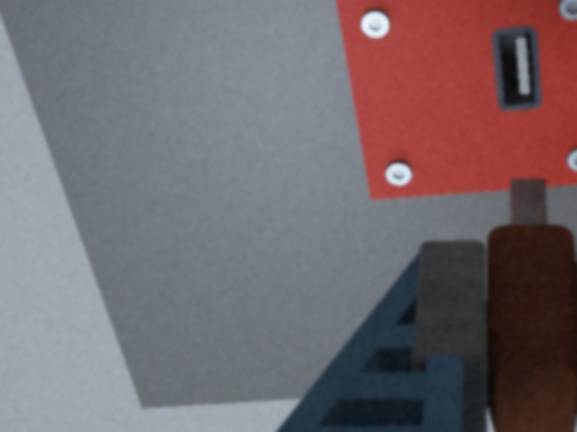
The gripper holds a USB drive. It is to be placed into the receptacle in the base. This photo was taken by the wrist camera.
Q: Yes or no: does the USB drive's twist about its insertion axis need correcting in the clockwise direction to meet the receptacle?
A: No

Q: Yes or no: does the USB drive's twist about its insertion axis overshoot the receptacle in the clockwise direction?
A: Yes

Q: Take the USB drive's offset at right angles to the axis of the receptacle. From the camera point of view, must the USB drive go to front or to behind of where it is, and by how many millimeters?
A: To front, 2.7 mm

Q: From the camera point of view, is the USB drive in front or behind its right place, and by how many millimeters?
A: Behind, 2.7 mm

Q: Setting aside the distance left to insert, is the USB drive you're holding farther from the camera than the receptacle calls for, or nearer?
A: Farther
